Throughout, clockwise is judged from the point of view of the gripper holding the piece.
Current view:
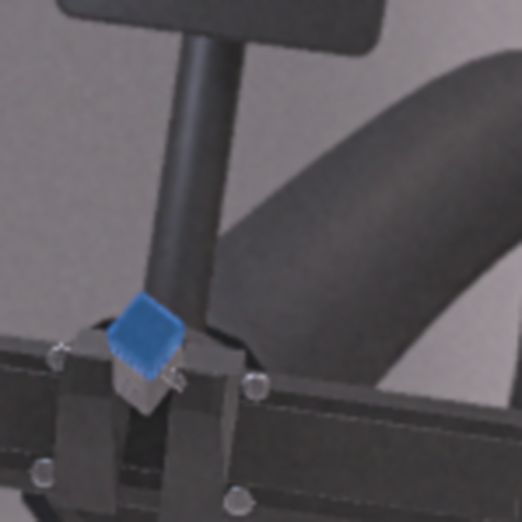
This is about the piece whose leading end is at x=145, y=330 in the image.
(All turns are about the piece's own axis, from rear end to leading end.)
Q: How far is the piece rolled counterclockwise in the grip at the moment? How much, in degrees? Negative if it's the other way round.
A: 30
